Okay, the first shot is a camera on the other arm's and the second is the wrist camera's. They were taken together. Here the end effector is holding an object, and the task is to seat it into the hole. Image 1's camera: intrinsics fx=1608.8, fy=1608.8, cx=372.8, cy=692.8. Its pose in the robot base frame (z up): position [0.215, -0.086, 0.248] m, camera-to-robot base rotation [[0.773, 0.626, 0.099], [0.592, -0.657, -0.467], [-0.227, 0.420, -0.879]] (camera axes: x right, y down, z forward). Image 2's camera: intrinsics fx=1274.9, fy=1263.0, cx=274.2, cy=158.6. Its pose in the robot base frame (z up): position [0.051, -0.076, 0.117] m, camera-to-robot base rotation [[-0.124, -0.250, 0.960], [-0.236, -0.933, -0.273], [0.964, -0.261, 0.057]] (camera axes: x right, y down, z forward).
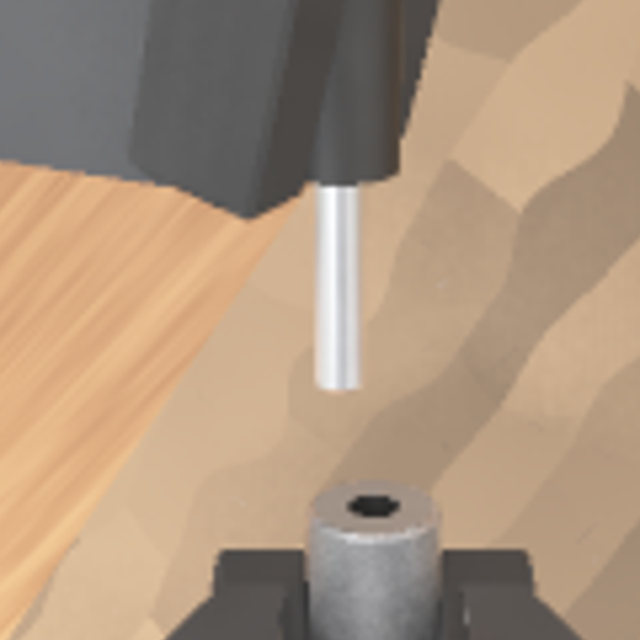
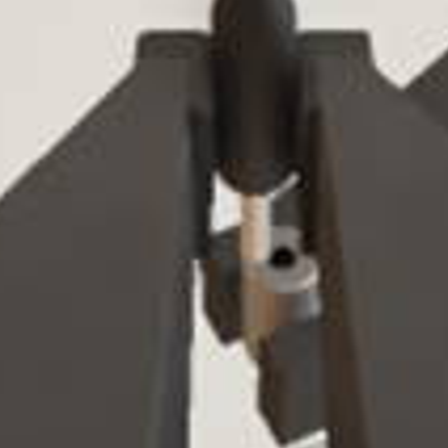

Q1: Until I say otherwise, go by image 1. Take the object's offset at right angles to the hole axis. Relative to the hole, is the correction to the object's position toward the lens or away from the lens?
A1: Toward the lens
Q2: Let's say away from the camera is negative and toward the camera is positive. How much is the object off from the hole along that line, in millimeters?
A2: -5.5 mm
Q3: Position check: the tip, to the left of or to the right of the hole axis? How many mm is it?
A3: Left, 2.8 mm
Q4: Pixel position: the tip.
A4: (340, 387)
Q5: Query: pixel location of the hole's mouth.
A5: (373, 506)
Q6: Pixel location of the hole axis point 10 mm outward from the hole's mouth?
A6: (374, 394)
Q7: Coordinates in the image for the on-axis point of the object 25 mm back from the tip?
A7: (337, 73)
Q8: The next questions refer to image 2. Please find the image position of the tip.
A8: (255, 252)
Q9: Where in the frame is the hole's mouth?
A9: (282, 258)
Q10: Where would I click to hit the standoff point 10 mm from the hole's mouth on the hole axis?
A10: (282, 215)
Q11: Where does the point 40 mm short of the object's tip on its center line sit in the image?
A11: (253, 38)
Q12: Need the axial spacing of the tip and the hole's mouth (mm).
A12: 8.3 mm
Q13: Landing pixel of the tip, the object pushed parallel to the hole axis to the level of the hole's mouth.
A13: (256, 287)
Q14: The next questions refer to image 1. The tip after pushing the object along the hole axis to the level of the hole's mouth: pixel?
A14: (340, 478)
